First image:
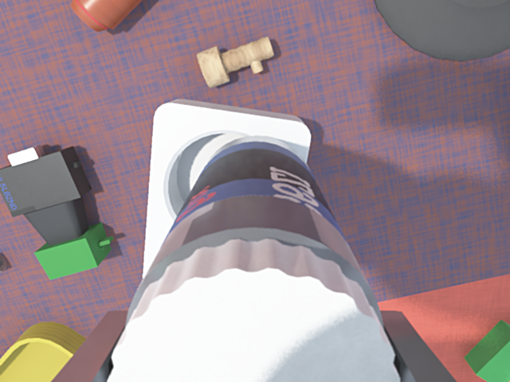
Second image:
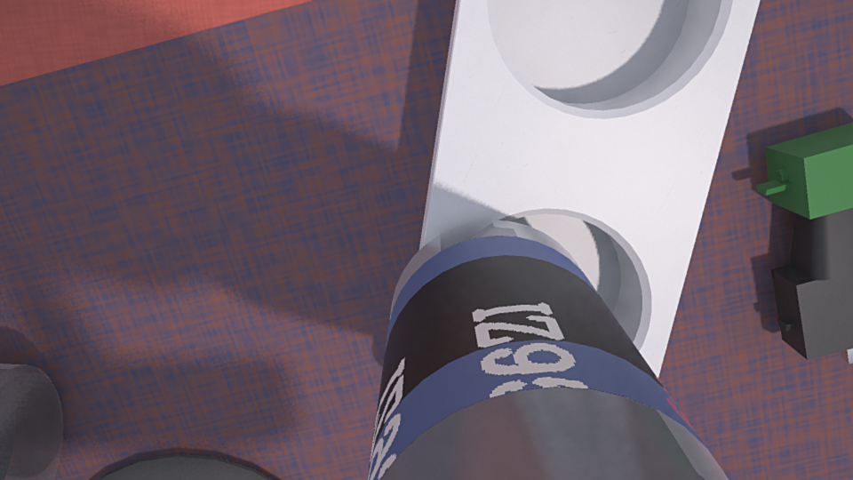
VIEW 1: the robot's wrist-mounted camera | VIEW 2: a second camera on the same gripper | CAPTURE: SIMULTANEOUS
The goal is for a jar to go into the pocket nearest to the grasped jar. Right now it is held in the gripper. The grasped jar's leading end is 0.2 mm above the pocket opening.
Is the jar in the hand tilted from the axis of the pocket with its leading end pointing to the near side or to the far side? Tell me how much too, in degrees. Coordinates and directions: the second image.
0°
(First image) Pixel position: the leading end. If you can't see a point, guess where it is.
(256, 191)
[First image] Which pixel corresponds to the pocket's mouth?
(225, 191)
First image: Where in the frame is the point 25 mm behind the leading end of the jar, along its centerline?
(256, 209)
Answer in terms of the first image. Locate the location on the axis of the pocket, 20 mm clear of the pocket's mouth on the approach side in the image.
(222, 205)
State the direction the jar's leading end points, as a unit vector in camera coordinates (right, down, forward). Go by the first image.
[0.00, -0.29, 0.96]
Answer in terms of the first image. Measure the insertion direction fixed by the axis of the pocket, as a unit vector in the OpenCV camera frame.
[0.00, -0.29, 0.96]
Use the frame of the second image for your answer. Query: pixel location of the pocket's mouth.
(543, 313)
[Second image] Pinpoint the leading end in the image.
(490, 314)
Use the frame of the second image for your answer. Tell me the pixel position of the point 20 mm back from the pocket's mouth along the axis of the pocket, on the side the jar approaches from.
(557, 344)
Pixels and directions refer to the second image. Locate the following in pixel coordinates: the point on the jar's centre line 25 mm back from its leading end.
(499, 353)
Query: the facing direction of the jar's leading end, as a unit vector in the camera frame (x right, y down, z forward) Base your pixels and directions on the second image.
[0.00, -0.28, 0.96]
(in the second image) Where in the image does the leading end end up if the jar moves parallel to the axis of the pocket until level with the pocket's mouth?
(490, 314)
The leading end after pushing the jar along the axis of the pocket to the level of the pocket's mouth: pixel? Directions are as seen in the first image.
(256, 191)
